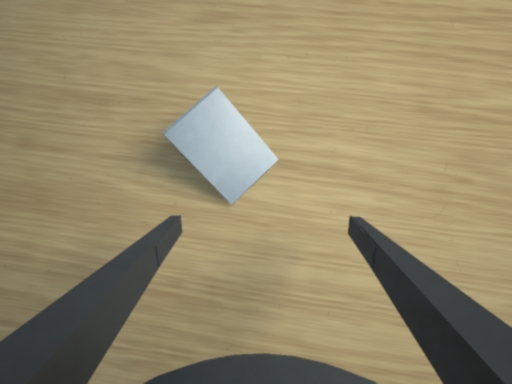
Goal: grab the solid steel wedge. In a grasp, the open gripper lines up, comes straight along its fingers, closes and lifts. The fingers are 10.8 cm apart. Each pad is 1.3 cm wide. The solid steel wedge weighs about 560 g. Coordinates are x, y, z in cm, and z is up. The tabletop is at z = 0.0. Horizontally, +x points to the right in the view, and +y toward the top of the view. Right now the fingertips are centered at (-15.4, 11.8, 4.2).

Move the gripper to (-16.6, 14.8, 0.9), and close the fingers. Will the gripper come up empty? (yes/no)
yes

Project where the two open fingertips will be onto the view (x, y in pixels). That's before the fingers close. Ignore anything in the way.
(182, 190) and (317, 190)

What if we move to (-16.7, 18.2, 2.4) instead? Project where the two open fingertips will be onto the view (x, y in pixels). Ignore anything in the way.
(178, 143) and (317, 143)

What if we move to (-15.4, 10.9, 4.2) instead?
(180, 238) and (349, 239)
